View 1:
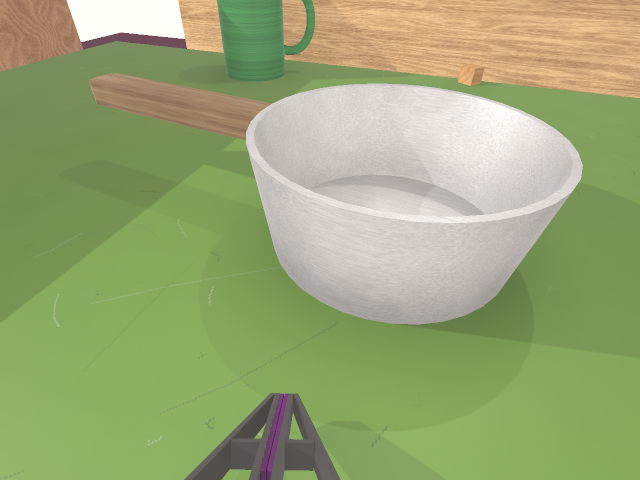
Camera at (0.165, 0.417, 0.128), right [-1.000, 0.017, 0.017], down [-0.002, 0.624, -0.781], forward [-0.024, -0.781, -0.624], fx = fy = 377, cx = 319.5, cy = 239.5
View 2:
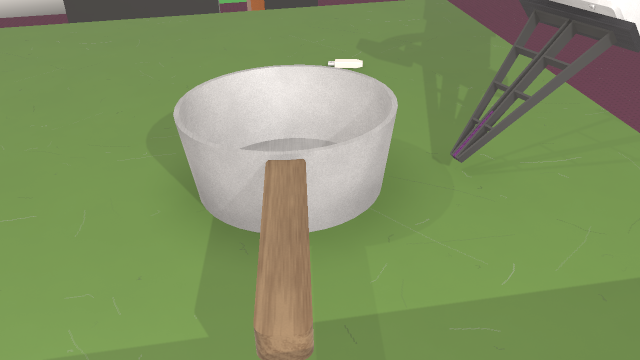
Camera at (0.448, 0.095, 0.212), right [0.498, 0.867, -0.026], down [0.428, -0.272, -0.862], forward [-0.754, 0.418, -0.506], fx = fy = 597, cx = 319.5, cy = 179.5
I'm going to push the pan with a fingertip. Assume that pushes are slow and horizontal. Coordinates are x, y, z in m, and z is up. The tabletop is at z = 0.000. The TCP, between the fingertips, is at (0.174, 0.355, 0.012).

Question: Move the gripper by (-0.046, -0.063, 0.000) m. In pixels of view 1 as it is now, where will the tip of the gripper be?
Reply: (393, 268)

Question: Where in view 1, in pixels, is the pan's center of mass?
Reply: (377, 195)

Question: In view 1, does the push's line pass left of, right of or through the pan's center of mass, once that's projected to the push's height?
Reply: Right of it

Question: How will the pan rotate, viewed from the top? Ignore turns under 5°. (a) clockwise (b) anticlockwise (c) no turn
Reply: b
